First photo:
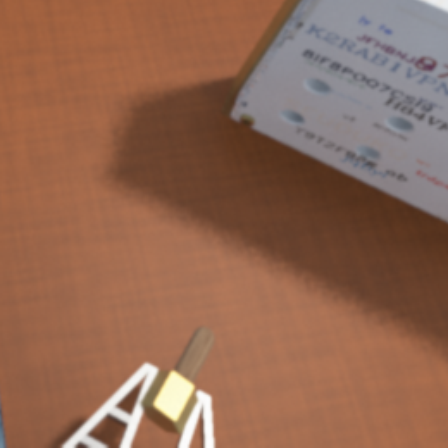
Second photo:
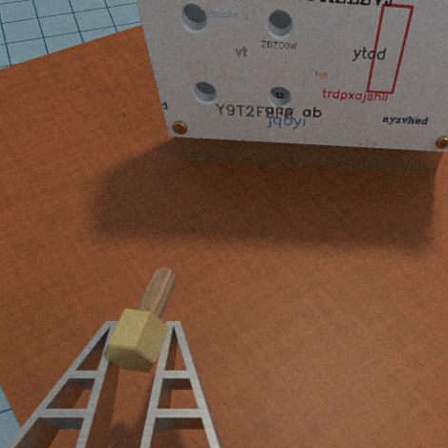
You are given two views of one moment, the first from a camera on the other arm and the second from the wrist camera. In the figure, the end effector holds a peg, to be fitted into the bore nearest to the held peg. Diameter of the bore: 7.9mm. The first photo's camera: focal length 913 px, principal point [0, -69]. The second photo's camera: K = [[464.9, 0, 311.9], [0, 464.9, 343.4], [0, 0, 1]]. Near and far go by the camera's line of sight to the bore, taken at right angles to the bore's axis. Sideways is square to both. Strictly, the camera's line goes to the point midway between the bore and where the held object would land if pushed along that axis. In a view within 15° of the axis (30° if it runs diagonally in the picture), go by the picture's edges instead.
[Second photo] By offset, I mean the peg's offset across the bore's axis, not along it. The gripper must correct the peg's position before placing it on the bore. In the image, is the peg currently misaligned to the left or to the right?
To the left
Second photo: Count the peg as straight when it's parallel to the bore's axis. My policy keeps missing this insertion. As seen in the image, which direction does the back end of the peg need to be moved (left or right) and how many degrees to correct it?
Right, 11 degrees
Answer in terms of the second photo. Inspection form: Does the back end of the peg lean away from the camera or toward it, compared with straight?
The back end leans 4° toward the camera.
